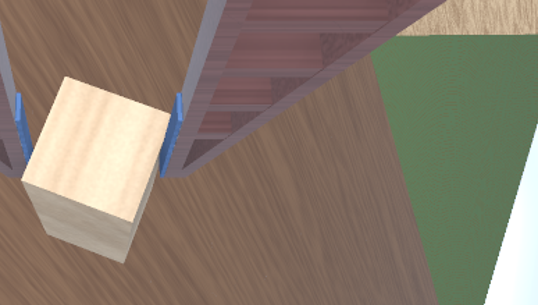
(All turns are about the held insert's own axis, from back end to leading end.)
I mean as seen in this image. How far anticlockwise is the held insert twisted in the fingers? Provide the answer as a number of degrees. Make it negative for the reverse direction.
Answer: -21.3
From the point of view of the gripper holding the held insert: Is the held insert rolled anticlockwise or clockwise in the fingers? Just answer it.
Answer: Clockwise
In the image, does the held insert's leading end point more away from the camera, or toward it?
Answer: Away
